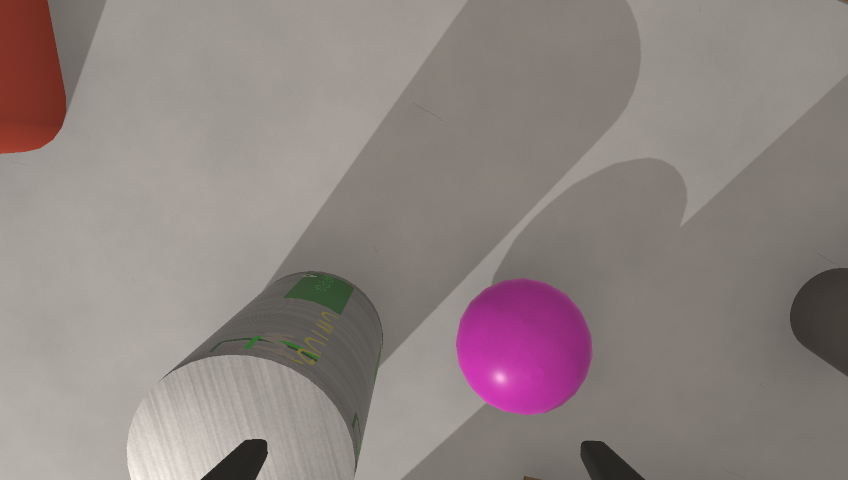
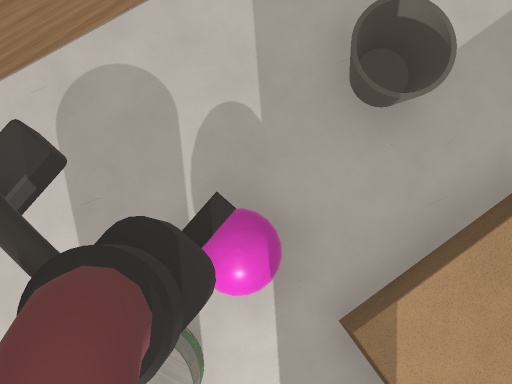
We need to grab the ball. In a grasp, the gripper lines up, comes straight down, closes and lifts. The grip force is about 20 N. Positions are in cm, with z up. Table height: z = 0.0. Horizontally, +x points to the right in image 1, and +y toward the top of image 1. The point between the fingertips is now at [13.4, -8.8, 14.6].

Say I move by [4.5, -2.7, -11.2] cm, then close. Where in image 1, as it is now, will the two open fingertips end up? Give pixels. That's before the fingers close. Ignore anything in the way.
[439, 362] and [600, 363]

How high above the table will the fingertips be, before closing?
3.5 cm

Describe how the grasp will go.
It's held firmly, and lifts cleanly.
